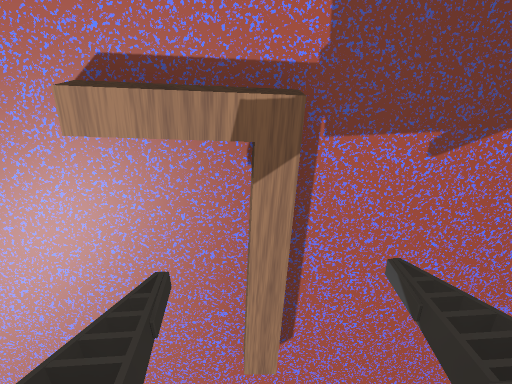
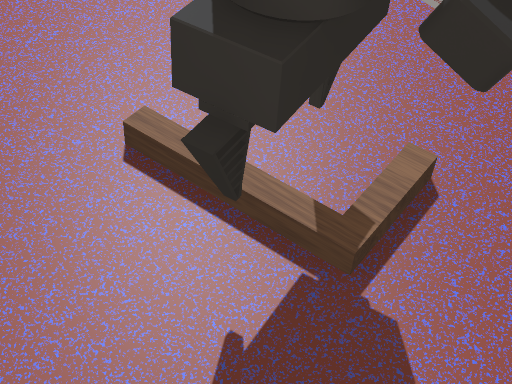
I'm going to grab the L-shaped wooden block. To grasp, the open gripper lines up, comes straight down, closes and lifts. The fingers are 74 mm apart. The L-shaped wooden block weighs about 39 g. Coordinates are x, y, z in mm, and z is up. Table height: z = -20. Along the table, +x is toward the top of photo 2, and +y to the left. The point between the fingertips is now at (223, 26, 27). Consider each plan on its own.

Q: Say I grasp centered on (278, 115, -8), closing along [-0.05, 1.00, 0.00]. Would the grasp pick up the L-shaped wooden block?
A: No.

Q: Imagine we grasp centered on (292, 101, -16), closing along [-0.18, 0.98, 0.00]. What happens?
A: The fingers miss it, and close on air.

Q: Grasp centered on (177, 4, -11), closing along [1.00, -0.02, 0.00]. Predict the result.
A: A finger hits the L-shaped wooden block on the way in.

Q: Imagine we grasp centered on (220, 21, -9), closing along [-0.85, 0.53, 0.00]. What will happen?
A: It's held firmly, and lifts cleanly.

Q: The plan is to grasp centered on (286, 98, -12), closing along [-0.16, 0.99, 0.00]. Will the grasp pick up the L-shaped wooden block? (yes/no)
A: no

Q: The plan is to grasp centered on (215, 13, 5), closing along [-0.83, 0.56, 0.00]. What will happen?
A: The fingers miss it, and close on air.
